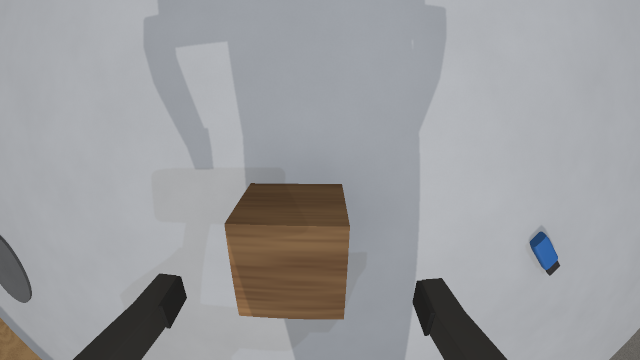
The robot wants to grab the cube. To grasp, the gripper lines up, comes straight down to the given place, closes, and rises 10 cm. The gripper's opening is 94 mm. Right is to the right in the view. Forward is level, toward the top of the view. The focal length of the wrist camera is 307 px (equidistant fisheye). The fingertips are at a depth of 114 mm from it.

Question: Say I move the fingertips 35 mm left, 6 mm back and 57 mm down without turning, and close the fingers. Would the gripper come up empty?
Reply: Yes.
